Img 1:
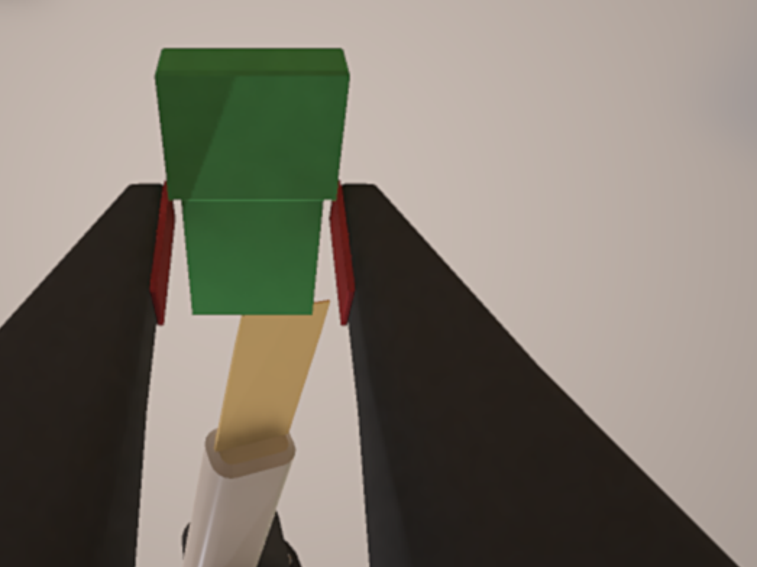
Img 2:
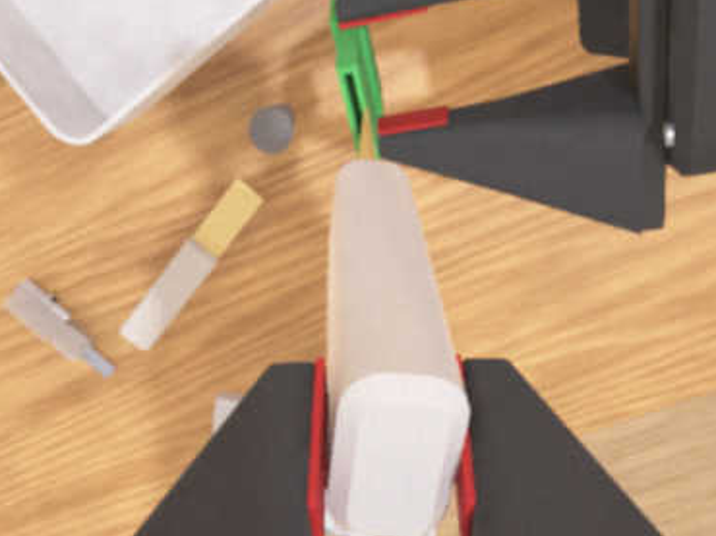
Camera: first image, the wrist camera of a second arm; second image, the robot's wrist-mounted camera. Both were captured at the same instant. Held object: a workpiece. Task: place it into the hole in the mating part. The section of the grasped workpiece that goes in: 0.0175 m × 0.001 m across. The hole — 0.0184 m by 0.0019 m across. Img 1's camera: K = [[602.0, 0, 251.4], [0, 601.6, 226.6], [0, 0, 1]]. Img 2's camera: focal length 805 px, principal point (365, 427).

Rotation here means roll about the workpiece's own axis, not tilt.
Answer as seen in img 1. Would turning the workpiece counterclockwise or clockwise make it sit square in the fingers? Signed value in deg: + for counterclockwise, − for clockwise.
-9
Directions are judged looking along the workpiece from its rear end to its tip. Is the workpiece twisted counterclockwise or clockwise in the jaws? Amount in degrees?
Clockwise, 9 degrees
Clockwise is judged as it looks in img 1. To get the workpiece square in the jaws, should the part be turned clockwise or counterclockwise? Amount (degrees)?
Clockwise, 9 degrees
